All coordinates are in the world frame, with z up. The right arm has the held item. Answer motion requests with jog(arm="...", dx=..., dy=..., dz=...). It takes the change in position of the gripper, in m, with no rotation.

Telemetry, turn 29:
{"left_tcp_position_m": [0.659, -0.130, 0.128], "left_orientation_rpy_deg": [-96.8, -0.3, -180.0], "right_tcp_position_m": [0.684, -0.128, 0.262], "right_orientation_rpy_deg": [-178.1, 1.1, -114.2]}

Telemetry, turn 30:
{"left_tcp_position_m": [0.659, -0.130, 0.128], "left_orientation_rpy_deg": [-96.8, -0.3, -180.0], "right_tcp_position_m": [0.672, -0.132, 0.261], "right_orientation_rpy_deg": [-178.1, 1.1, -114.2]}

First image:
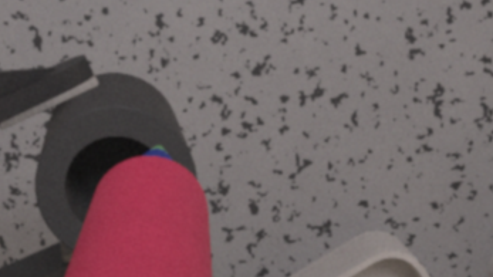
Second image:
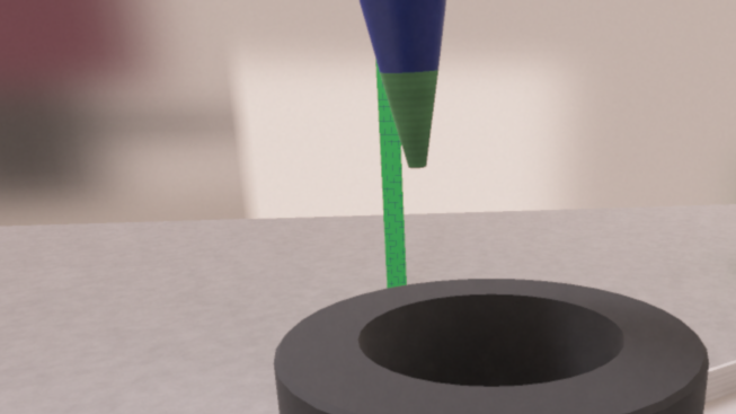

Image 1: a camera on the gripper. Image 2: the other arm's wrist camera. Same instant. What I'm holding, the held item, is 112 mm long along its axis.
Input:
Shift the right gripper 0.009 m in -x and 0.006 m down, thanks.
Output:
jog(arm="right", dx=-0.009, dy=0.000, dz=-0.006)
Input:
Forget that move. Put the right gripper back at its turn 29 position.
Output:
jog(arm="right", dx=0.012, dy=0.004, dz=0.001)
